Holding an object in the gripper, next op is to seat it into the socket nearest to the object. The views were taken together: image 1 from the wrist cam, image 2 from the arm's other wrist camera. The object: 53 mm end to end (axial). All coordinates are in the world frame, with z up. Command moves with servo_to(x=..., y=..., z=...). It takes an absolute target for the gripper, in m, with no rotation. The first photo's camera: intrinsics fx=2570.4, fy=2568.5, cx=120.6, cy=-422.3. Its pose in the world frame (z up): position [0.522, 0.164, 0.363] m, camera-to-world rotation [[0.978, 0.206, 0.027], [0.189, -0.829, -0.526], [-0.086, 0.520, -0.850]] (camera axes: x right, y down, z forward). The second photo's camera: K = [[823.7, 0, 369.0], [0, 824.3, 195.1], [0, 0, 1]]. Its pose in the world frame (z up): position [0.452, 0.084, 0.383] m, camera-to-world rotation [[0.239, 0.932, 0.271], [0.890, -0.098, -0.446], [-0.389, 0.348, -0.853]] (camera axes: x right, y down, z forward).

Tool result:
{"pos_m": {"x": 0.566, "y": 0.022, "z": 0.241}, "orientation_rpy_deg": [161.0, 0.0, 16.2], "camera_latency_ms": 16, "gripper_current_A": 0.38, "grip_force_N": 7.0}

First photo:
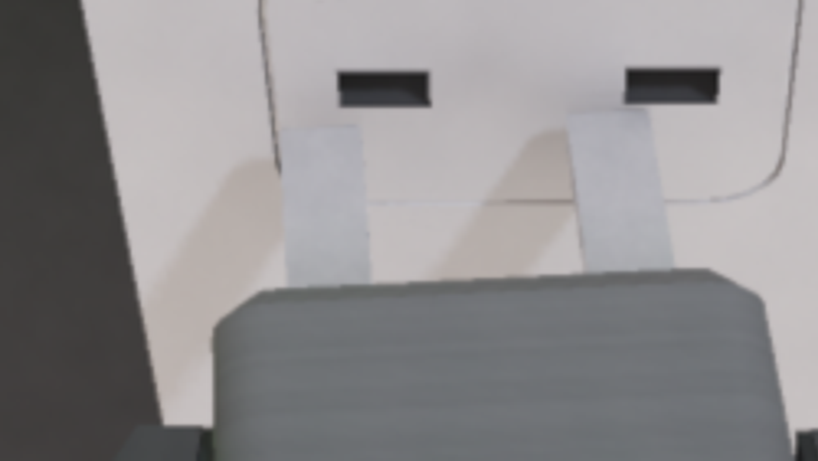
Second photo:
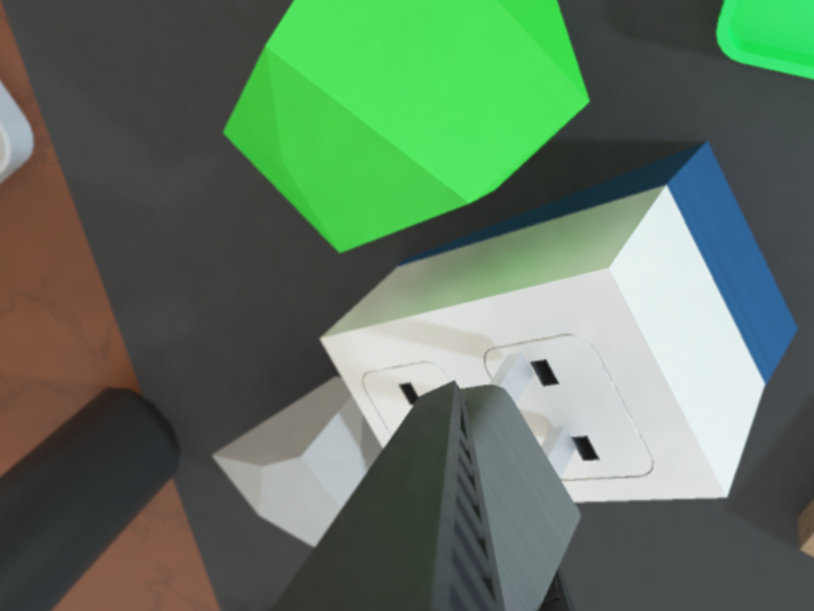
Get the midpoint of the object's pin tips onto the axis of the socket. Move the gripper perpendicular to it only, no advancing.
servo_to(x=0.570, y=0.026, z=0.242)
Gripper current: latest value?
0.38 A
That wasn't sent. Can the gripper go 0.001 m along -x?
servo_to(x=0.565, y=0.022, z=0.241)
